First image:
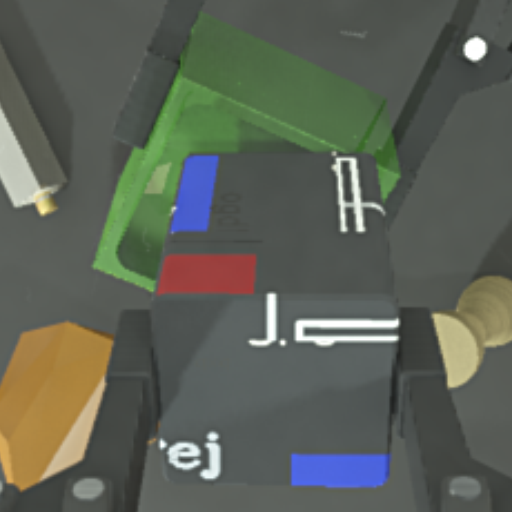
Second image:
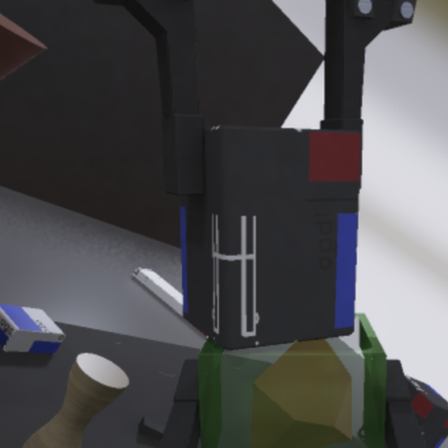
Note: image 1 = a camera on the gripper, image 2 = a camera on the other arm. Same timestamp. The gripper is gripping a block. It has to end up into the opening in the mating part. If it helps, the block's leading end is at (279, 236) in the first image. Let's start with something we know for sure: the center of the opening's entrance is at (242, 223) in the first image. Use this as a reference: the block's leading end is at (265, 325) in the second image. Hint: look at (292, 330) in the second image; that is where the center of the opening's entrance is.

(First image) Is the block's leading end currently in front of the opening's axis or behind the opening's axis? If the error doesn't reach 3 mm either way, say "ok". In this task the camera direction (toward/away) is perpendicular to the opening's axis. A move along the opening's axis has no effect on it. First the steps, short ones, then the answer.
The first image: leading end at (279, 236), opening at (242, 223)
The second image: leading end at (265, 325), opening at (292, 330)
Let g be the gap along the axis, d the offset away from the first image's camera, and s the offset to the right in the first image
s ≈ 8.8 mm
In the first image it looks 2.3 mm out along the axis: 0.49 g + 0.87 d - 0.03 s = 2.3
In the second image it looks 1.5 mm out along the axis: 0.97 g + 0.22 d - 0.09 s = 1.5
Solving: g = 1.9 mm, d = 1.9 mm
=> ok

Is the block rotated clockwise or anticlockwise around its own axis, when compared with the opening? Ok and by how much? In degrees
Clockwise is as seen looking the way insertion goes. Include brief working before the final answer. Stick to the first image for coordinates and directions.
Across its leading end, its midline runs from (189, 236) to (369, 236)
Matched to the opening, that would run from (197, 200) to (359, 271)
So it's rolled about 26° anticlockwise
=> anticlockwise, 26 deg

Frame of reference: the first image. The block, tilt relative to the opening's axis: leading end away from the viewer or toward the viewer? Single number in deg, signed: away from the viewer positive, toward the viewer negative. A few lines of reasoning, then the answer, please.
If it were straight, the block would be seen about 30° from end-on
It's seen about 29° from end-on
Its back end leans 30 - 29 = 1° toward the viewer, so its leading end points away from the viewer
=> +1
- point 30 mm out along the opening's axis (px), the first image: (236, 294)
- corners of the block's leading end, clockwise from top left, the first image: (185, 153), (373, 154), (366, 312), (193, 311)
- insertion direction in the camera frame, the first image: [0.02, -0.51, 0.86]
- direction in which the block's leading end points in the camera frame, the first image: [0.02, -0.49, 0.87]
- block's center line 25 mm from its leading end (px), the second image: (265, 248)
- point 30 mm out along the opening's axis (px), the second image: (292, 238)
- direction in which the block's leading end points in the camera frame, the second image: [-0.01, 0.98, 0.22]
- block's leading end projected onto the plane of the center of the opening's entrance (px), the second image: (265, 332)
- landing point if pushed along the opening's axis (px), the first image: (279, 232)

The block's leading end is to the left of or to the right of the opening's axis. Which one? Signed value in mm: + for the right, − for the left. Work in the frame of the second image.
-8.9

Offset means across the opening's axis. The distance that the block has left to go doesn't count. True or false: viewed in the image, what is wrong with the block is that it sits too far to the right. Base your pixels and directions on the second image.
False
